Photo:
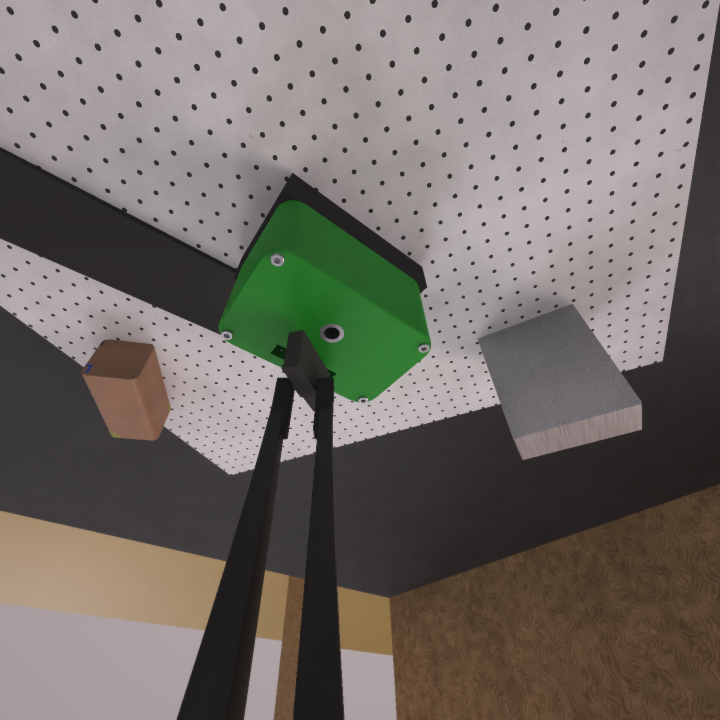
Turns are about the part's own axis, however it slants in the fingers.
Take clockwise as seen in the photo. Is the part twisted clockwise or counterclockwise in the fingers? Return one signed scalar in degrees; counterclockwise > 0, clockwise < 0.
18

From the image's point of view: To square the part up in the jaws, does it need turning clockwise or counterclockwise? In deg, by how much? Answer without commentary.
18° clockwise

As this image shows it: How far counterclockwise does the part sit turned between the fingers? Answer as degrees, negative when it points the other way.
18
